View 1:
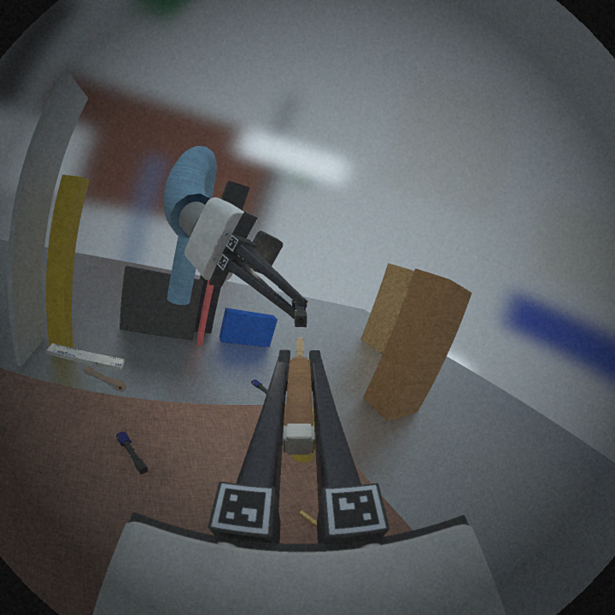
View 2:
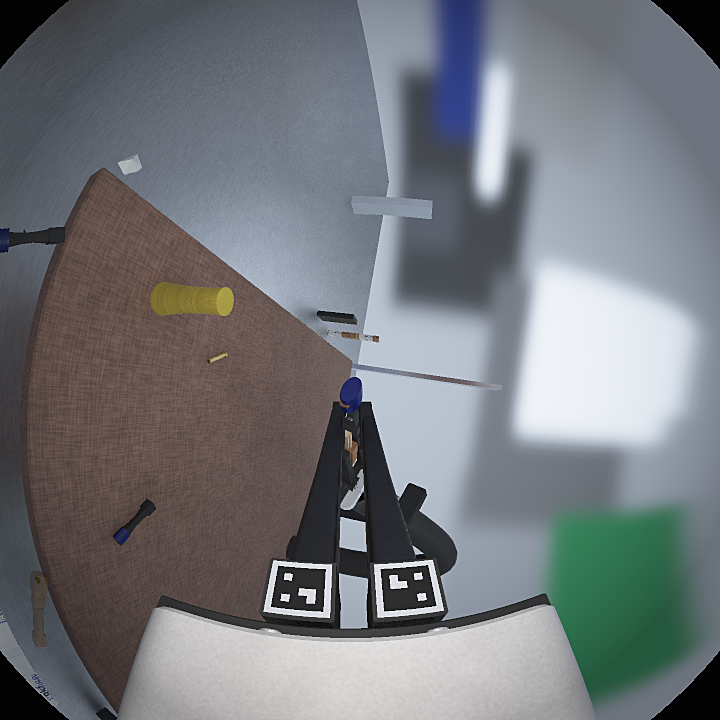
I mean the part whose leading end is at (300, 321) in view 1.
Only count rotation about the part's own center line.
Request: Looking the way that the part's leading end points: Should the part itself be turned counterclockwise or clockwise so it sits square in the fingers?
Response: counterclockwise
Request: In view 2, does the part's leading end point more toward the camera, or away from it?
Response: away
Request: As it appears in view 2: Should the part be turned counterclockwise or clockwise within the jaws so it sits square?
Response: counterclockwise
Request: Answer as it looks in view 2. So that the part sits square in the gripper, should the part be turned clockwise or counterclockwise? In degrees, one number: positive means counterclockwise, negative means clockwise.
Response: 27.4
